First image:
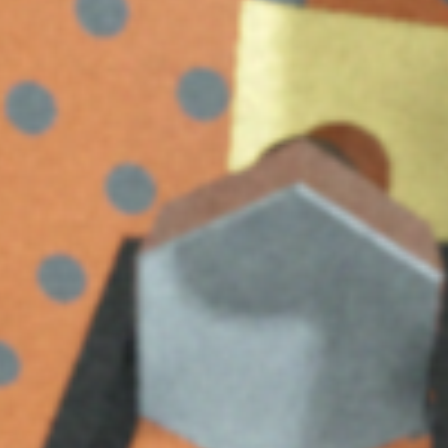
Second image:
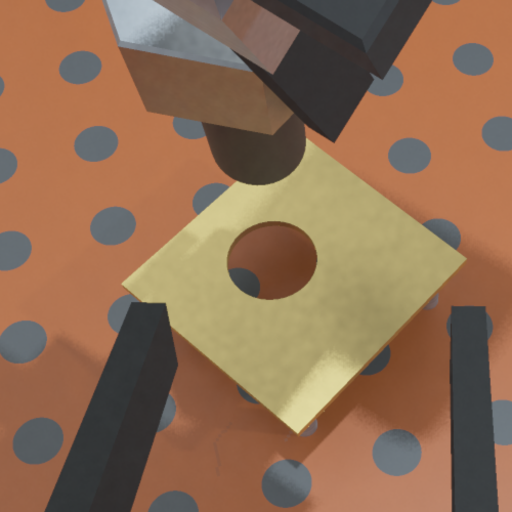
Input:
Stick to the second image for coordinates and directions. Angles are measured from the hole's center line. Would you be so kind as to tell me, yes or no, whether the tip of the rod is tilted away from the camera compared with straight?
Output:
Yes
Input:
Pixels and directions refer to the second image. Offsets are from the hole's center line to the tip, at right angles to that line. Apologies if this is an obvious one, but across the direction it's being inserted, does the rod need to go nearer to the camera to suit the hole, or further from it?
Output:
nearer
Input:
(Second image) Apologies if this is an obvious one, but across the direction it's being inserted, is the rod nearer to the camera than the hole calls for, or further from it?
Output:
further
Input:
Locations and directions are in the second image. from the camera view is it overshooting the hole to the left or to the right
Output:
to the right
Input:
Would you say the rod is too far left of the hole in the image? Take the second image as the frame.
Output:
No
